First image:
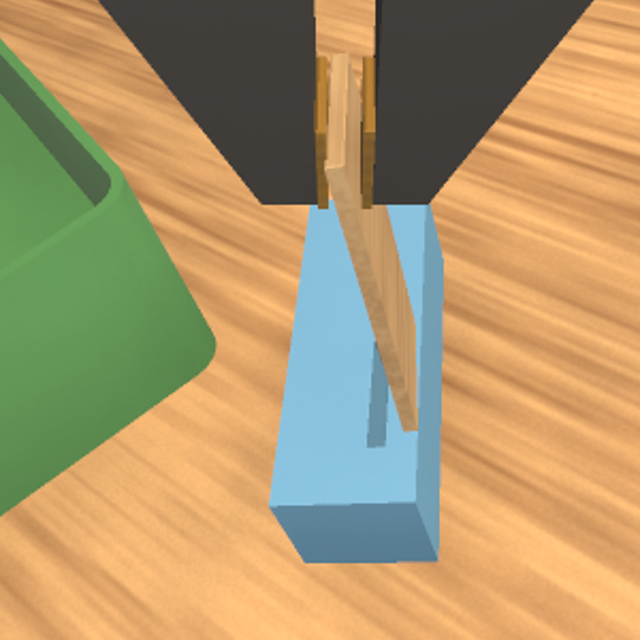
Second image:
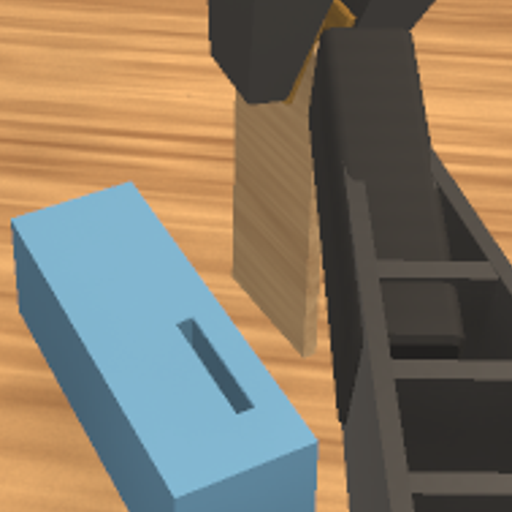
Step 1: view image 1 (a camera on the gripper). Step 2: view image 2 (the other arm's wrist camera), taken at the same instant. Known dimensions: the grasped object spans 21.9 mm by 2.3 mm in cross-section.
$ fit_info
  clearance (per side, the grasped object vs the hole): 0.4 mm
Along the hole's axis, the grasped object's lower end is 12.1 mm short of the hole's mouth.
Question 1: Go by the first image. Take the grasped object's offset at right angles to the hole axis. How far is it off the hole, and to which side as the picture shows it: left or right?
5.9 mm to the right
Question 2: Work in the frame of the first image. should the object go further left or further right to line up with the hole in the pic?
further left
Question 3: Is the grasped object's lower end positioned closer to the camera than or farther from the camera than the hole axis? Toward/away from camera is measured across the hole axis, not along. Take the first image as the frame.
Closer
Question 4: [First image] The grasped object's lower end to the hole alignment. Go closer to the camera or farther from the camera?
Farther
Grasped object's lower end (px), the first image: [409, 375]
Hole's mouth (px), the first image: [378, 390]
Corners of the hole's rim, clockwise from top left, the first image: [373, 340], [390, 339], [383, 445], [366, 446]
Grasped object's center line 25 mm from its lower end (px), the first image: [382, 275]
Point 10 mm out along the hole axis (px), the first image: [366, 358]
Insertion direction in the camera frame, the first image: [0.27, 0.62, 0.74]
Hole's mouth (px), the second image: [213, 363]
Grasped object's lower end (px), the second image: [272, 315]
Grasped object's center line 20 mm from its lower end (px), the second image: [275, 216]
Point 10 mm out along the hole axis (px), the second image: [213, 318]
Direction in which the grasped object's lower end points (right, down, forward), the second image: [0.01, 0.88, 0.47]
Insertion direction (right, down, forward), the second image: [0.03, 0.87, 0.50]
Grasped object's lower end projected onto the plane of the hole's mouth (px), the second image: [271, 369]
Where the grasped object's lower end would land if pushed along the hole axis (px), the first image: [422, 414]
